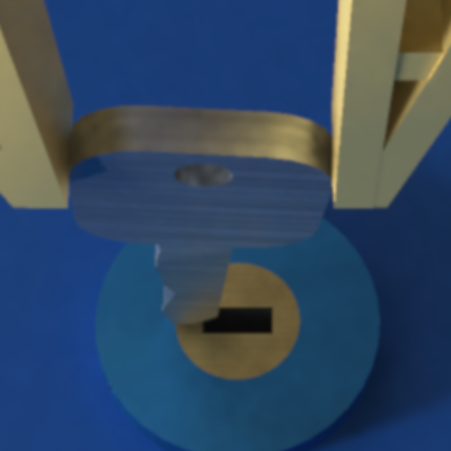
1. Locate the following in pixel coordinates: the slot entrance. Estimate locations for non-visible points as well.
(237, 320)

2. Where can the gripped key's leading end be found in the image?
(183, 313)

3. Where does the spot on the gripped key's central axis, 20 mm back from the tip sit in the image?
(191, 246)

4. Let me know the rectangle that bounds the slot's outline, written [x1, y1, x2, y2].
[202, 307, 272, 333]

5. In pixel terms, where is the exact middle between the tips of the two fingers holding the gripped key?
(201, 155)

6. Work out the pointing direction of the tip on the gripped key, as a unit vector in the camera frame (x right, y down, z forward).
[-0.11, 0.21, 0.97]

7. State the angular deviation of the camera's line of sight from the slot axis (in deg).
21

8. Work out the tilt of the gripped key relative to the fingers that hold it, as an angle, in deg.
8

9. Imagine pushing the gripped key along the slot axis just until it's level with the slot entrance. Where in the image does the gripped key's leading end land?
(184, 318)

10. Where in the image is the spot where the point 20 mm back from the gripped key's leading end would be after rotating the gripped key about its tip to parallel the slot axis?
(165, 224)

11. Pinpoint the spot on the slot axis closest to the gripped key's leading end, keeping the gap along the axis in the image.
(237, 315)

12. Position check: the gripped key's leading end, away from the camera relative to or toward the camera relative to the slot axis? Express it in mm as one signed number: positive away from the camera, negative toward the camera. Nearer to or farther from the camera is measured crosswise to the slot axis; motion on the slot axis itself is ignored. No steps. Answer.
1.0

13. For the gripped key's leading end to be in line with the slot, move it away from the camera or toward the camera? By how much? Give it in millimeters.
1.0 mm toward

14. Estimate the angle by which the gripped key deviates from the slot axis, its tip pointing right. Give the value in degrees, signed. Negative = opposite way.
-5

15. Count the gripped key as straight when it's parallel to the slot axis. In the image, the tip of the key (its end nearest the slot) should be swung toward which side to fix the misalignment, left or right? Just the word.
right

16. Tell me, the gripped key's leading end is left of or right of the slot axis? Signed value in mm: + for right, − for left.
-5.2

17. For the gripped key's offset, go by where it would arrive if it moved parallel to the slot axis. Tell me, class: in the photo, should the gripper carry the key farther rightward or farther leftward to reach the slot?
It should carry it farther rightward.

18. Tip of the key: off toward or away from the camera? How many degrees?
Away, 6°

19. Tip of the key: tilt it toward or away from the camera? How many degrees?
Toward, 6°

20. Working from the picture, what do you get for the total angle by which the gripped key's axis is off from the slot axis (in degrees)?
8
